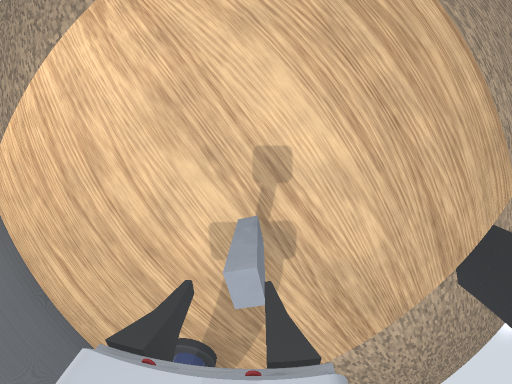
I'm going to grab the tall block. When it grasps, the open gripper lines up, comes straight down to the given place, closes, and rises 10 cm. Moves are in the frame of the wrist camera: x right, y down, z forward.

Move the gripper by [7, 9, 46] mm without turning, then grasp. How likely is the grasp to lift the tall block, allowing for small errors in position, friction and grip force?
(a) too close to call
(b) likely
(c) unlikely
b

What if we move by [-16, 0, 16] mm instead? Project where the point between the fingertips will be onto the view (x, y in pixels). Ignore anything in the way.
[207, 276]

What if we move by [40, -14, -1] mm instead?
[297, 266]

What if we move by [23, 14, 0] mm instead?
[267, 307]

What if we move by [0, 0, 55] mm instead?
[236, 260]

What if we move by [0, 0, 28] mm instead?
[232, 271]

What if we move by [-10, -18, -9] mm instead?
[206, 263]

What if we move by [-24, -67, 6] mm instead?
[187, 174]

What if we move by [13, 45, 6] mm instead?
[251, 341]
